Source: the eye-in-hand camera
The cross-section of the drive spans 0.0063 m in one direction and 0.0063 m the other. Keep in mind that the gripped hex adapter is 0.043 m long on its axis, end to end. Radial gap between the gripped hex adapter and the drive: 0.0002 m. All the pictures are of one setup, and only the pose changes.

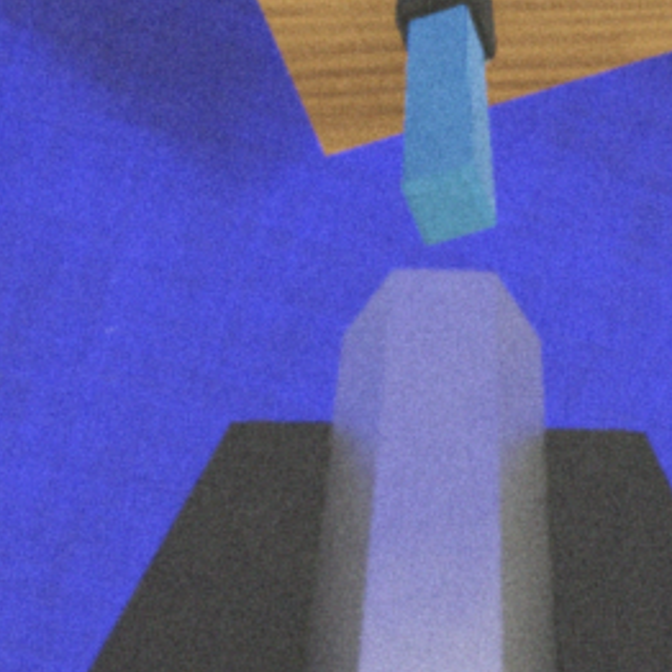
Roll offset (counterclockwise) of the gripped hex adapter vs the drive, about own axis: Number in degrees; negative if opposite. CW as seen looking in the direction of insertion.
-20

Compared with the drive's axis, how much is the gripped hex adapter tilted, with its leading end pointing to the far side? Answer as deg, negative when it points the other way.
-5

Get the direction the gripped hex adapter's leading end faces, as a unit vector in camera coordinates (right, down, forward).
[-0.02, -0.51, 0.86]

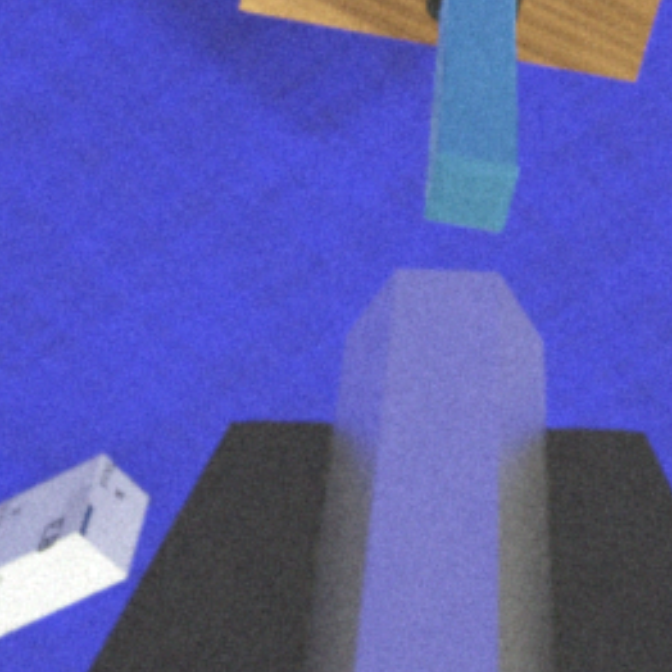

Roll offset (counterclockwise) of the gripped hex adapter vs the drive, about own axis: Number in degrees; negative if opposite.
9

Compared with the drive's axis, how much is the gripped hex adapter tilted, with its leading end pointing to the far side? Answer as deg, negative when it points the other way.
0

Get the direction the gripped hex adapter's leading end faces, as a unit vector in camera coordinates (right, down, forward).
[0.00, -0.51, 0.86]

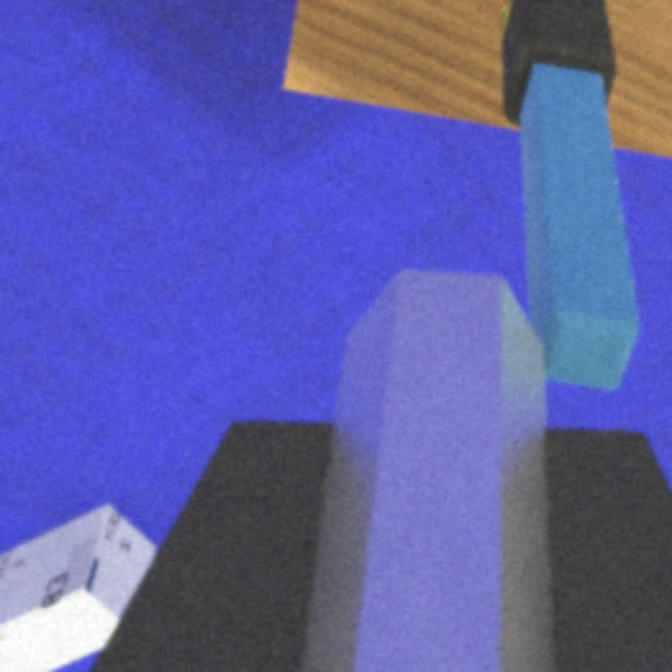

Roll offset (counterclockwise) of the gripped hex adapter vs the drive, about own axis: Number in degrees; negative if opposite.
8

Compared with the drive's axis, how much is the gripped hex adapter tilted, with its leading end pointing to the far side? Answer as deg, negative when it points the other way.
2

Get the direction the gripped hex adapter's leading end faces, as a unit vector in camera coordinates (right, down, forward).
[0.00, -0.48, 0.88]

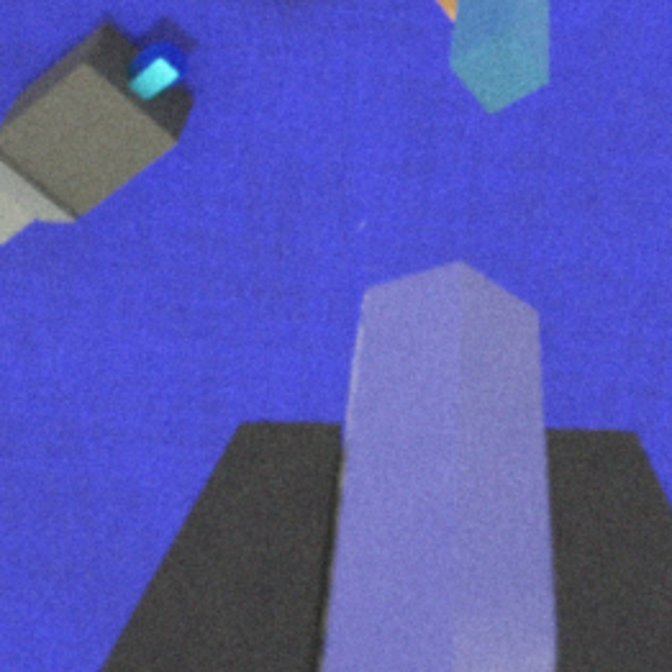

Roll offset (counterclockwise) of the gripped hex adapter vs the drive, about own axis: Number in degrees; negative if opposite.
-15

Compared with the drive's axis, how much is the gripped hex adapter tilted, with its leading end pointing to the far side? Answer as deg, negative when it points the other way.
1

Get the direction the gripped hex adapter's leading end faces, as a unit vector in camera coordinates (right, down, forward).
[-0.02, -0.51, 0.86]

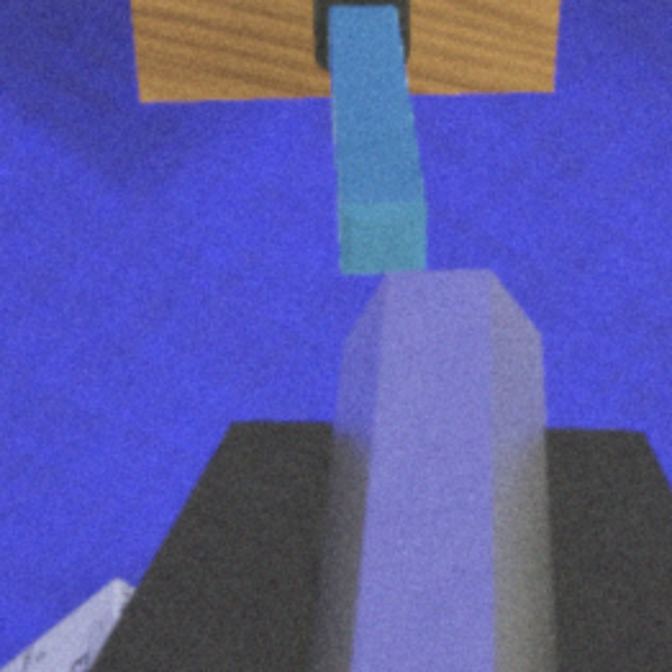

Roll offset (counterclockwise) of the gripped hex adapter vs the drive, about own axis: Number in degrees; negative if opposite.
4

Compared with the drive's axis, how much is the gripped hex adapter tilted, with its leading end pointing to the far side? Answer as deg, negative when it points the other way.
-2

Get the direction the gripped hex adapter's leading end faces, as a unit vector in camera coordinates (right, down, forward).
[-0.02, -0.51, 0.86]

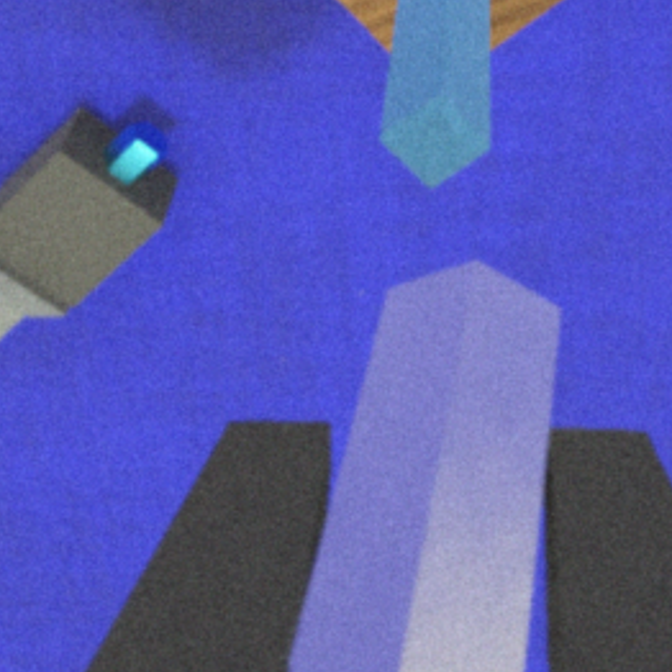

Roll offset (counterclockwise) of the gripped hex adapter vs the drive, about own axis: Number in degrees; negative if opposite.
-12

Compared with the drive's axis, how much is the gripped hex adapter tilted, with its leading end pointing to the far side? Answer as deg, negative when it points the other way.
-3

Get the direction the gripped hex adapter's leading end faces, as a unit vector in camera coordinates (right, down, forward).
[0.10, -0.54, 0.83]

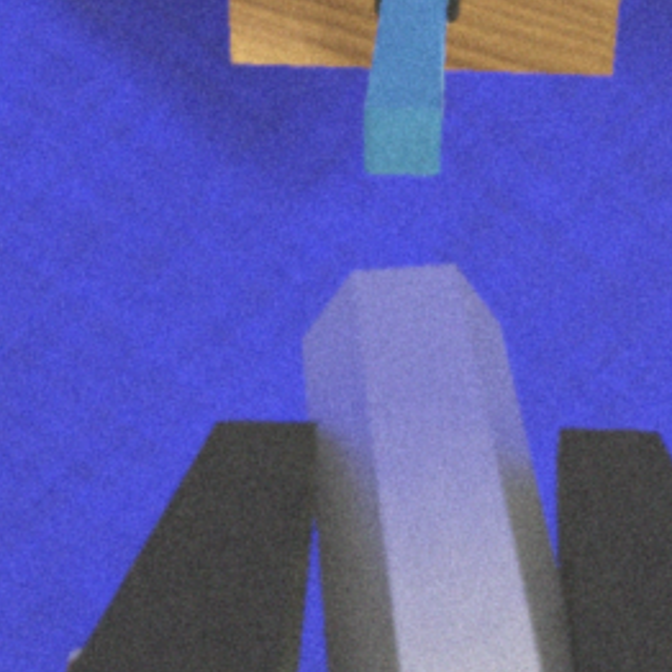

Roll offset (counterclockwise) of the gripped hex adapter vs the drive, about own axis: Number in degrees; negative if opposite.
0

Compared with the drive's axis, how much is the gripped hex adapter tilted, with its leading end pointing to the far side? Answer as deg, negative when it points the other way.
-9

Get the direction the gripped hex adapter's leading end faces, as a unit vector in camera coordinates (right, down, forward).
[-0.17, -0.58, 0.80]

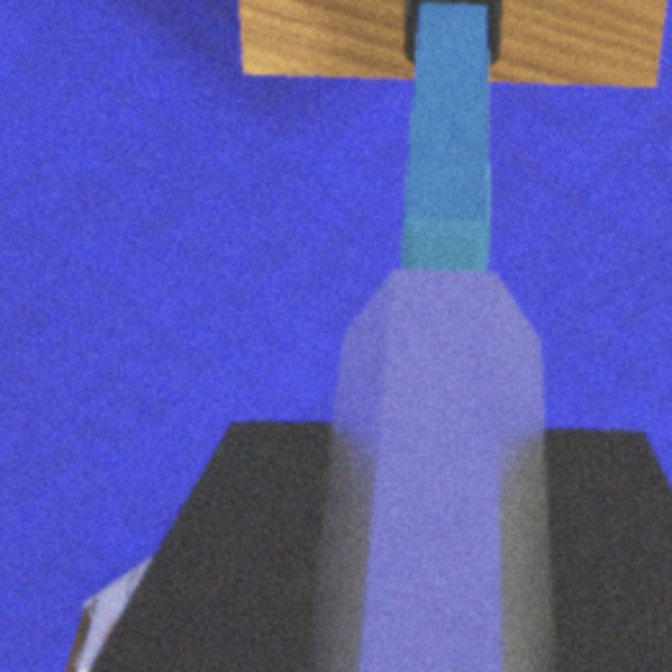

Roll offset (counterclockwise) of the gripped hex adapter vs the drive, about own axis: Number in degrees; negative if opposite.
0

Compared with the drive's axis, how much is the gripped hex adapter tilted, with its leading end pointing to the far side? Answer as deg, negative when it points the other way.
0

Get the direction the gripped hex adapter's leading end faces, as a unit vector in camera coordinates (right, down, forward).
[-0.02, -0.51, 0.86]
